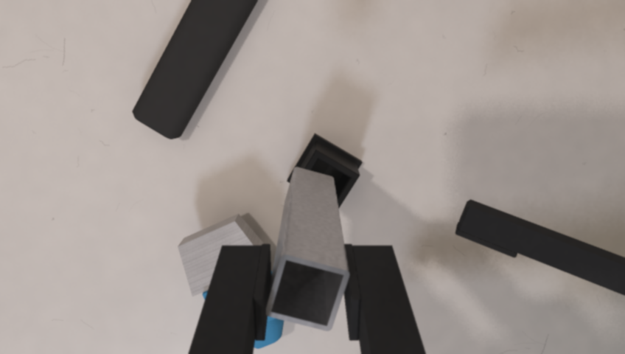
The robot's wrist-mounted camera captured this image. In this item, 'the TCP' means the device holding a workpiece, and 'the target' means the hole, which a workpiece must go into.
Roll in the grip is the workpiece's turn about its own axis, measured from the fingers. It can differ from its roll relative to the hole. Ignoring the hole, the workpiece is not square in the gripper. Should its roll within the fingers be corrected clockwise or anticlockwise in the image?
Anticlockwise
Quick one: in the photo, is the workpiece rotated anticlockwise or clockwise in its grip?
It's rotated clockwise in its grip.
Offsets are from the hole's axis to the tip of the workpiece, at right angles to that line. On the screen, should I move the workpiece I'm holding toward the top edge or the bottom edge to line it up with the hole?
bottom
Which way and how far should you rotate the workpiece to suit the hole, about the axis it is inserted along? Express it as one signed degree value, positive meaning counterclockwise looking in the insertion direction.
-15°
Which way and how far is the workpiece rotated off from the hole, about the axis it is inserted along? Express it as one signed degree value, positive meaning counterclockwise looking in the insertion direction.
+15°
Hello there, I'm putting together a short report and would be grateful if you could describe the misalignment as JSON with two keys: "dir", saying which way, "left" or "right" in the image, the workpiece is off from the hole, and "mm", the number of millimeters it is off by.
{"dir": "left", "mm": 6.2}
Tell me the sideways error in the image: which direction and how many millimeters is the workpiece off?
Left, 6.2 mm
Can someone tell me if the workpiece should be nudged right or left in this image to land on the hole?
It should be nudged right.
